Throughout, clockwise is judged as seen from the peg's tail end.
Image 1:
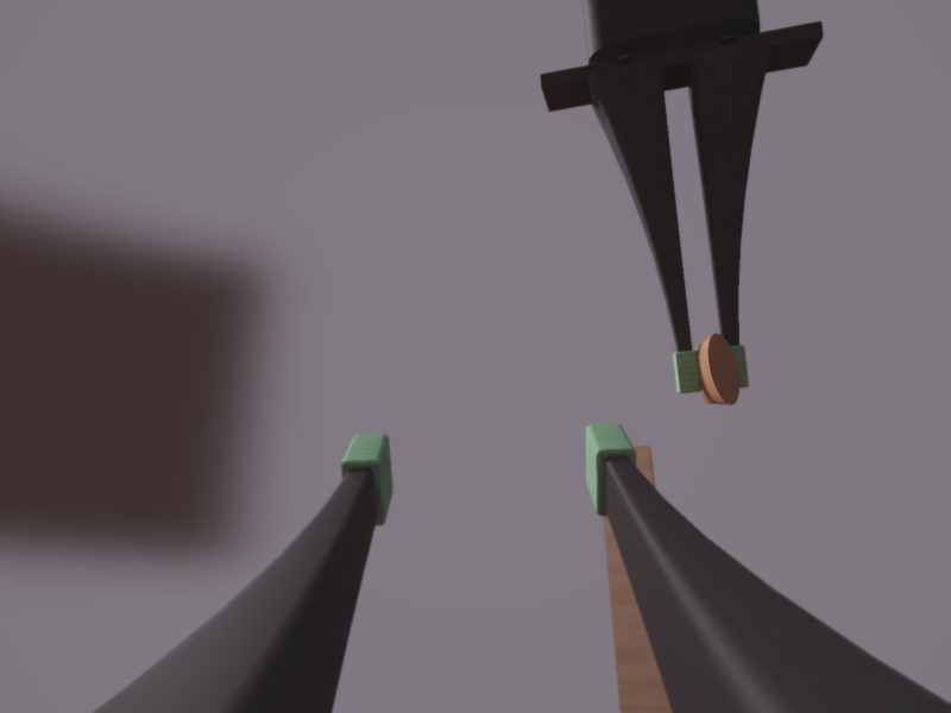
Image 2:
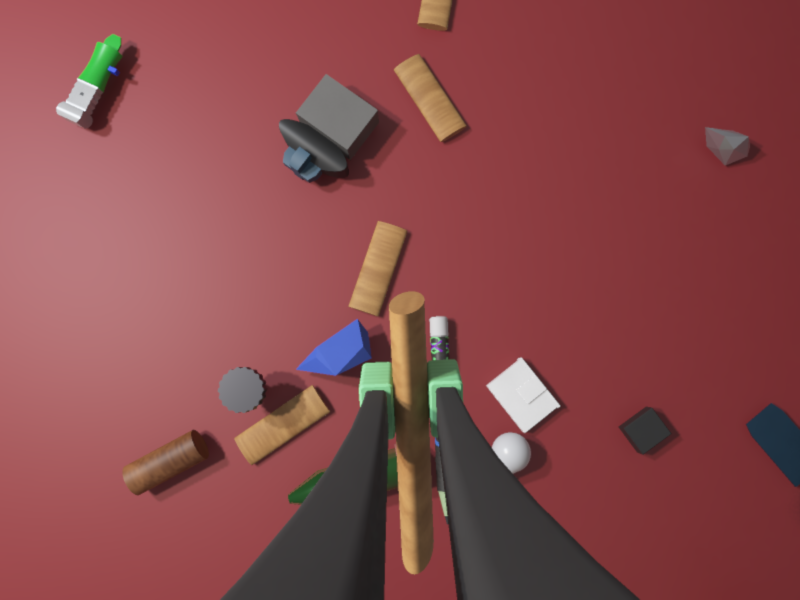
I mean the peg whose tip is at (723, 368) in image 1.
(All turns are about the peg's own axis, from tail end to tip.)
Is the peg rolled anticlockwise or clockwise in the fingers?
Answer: Clockwise
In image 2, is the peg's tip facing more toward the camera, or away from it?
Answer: Away
